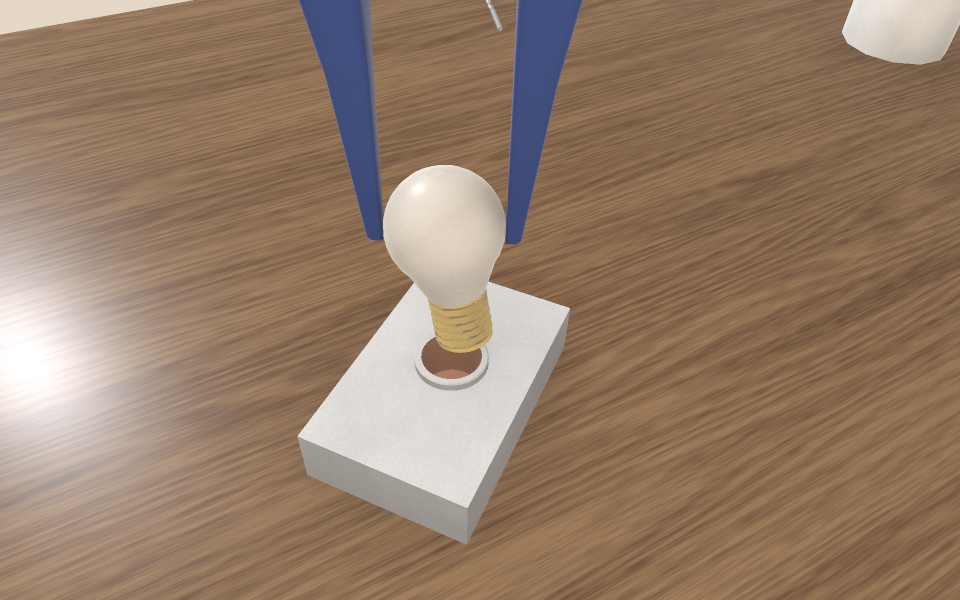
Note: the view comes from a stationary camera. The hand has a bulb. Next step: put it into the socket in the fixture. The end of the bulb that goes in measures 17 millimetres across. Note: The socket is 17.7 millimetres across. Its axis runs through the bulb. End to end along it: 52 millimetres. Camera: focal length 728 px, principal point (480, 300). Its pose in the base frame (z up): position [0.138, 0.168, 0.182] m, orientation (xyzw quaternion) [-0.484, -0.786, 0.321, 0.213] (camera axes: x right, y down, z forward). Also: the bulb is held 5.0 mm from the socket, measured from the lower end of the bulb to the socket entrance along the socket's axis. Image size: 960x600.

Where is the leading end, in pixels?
(464, 335)
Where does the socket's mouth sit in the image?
(451, 355)
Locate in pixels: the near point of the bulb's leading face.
(464, 352)
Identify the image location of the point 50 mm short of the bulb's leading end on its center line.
(436, 181)
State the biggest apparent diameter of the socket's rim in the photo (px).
61 px
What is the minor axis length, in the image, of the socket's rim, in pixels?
46 px
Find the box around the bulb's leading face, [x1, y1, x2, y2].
[438, 318, 491, 352]
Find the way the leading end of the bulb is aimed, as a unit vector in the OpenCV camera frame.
[0.13, 0.80, 0.59]
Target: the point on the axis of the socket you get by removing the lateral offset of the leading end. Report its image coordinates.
(451, 344)
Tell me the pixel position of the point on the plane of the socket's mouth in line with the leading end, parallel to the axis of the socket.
(464, 346)
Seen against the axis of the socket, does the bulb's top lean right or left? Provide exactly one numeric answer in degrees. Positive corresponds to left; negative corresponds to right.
+9
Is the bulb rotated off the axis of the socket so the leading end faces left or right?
Right
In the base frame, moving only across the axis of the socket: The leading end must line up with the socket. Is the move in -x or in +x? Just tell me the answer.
+x
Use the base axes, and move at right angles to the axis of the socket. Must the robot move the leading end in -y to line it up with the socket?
Yes
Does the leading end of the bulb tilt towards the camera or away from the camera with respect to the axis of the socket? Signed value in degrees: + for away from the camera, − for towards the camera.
-8
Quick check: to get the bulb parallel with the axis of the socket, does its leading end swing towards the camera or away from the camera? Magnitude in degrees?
Away, 8°
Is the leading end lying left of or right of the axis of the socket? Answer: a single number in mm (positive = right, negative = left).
+3.8
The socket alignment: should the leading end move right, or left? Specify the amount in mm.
Left, 3.8 mm
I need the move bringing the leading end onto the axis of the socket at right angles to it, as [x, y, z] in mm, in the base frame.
[4.8, -1.8, 0.0]
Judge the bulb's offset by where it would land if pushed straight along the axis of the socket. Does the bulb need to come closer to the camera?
Yes.
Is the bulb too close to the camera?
No.
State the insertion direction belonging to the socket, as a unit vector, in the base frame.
[0.00, 0.00, -1.00]
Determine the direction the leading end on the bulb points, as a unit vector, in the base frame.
[0.06, 0.20, -0.98]
